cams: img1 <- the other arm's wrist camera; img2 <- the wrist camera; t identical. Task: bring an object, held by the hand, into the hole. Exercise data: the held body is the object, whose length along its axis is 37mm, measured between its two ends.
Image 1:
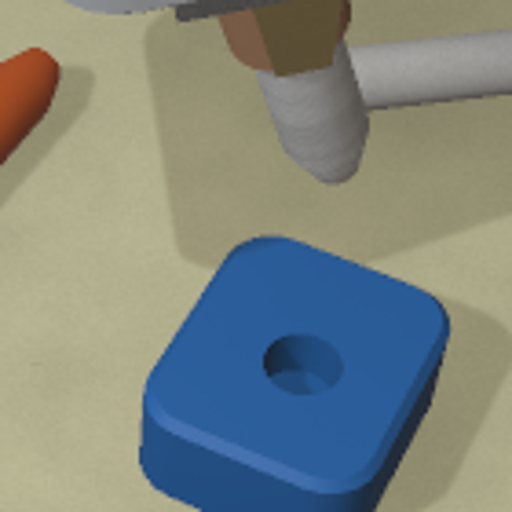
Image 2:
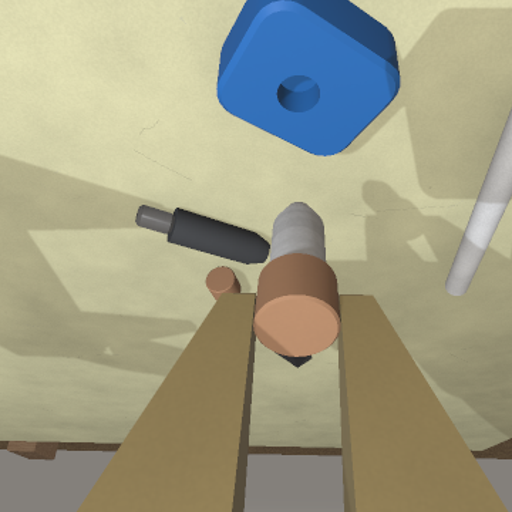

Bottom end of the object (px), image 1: (337, 167)
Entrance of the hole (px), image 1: (303, 364)
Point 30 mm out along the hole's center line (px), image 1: (328, 218)
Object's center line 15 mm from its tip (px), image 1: (309, 85)
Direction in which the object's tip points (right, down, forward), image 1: [0.31, 0.52, 0.79]
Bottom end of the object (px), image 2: (298, 212)
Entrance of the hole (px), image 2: (298, 94)
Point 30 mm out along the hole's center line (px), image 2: (298, 181)
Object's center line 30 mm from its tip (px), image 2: (297, 301)
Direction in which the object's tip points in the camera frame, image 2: [0.02, -0.68, 0.73]
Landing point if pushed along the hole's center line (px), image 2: (298, 94)
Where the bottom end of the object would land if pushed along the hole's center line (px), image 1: (303, 364)
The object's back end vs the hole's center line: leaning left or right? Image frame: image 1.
Left
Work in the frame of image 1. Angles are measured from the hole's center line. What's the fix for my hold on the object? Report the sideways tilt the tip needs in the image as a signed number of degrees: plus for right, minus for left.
-19°
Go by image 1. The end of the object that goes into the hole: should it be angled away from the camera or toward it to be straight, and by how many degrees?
Toward the camera, 7°
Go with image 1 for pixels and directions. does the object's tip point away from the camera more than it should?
yes
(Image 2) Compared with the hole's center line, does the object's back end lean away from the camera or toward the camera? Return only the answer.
Toward
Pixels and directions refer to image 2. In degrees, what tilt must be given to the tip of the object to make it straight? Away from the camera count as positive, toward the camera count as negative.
-20°
